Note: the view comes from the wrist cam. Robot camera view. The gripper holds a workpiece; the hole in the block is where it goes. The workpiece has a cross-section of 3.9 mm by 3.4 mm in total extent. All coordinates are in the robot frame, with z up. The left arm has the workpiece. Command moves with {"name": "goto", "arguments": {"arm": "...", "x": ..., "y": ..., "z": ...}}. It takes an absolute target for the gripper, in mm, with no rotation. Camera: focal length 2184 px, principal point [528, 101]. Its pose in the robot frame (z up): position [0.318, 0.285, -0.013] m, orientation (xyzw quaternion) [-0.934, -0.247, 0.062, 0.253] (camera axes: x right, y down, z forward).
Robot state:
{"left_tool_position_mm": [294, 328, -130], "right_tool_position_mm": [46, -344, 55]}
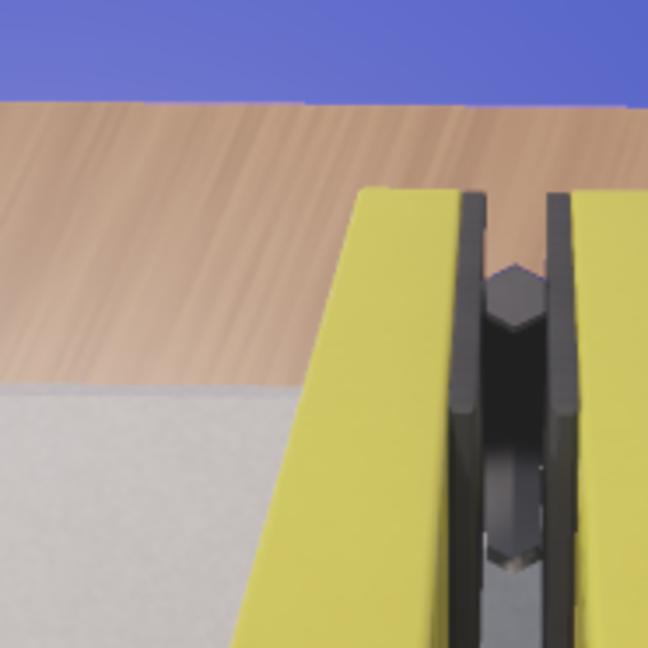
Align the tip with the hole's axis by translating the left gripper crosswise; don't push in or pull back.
{"name": "goto", "arguments": {"arm": "left", "x": 294, "y": 328, "z": -130}}
